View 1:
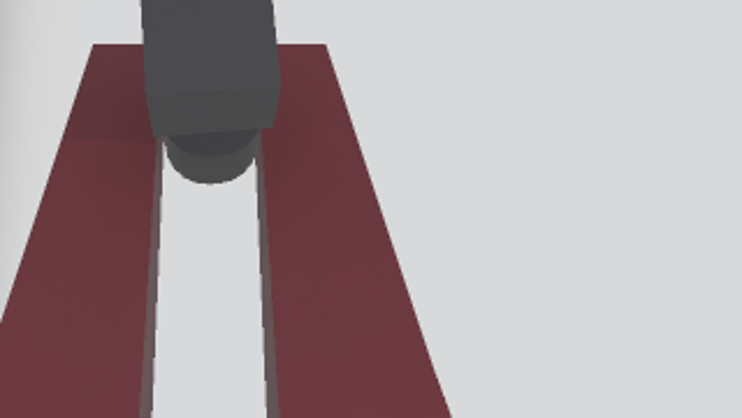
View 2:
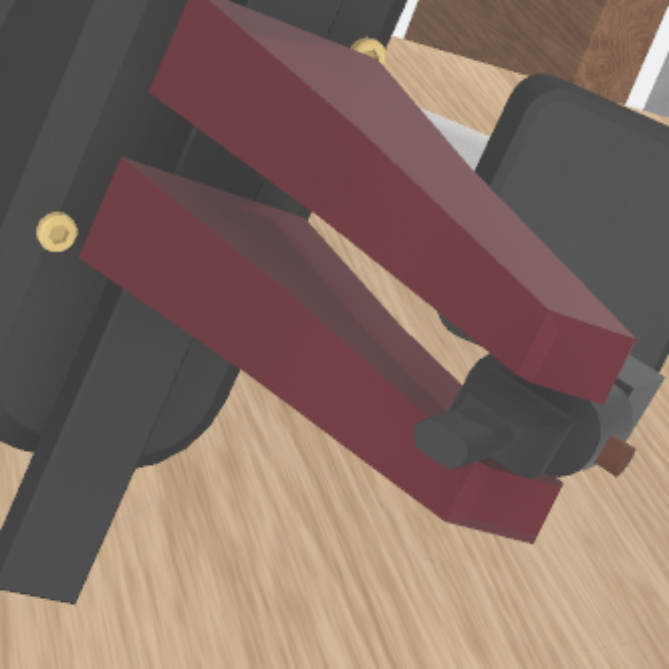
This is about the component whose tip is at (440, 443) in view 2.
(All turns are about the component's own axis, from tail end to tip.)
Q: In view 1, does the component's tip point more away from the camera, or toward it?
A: Away
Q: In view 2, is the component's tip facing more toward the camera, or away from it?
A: Toward
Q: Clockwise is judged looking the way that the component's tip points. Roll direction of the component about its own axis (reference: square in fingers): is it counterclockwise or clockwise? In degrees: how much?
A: 4.3° counterclockwise
